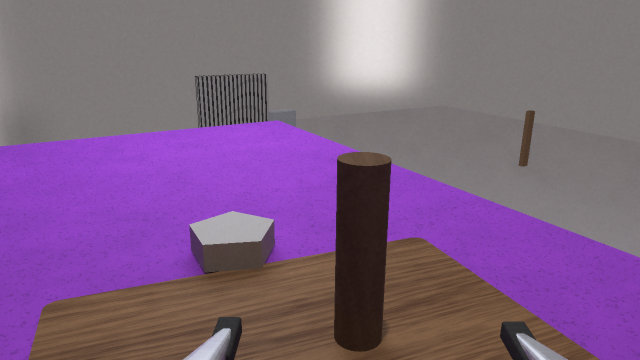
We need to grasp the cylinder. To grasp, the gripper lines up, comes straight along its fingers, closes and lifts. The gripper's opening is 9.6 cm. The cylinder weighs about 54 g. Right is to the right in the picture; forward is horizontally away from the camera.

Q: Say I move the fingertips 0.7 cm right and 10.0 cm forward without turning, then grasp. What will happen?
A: A finger catches its edge, and pushes it aside.

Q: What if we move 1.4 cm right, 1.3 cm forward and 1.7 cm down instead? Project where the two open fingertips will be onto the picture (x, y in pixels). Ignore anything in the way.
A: (282, 341) and (517, 345)

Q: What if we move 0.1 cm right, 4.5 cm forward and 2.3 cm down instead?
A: (260, 310) and (461, 313)

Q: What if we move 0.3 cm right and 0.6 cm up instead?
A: (248, 310) and (509, 314)
